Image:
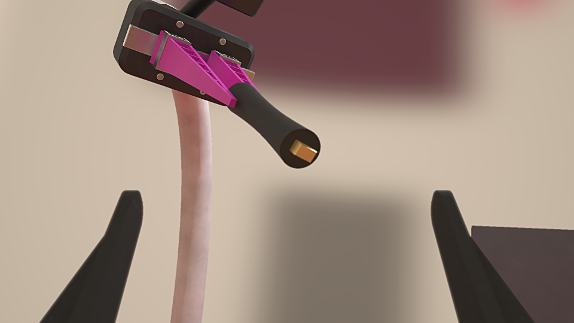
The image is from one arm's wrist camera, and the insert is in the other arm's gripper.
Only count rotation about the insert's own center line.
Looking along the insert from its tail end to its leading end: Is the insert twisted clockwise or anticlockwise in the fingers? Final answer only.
anticlockwise
